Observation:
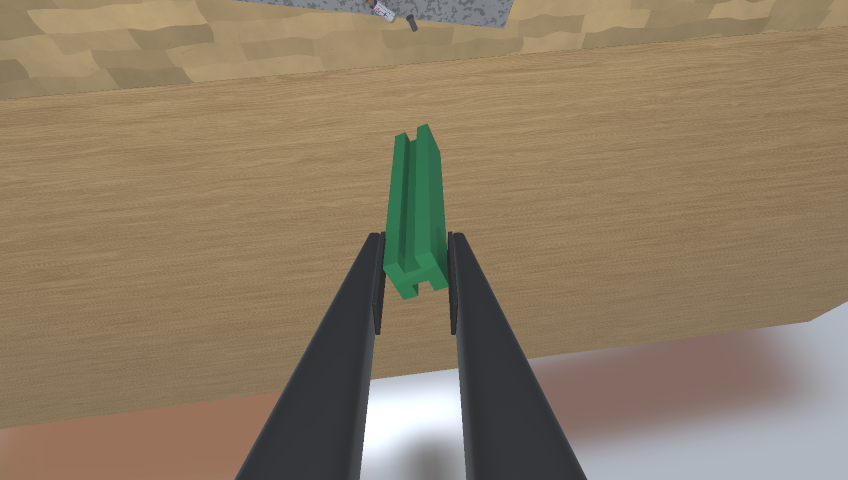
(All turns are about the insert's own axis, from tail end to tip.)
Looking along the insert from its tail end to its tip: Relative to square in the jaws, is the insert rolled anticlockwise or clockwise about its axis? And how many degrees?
23° anticlockwise
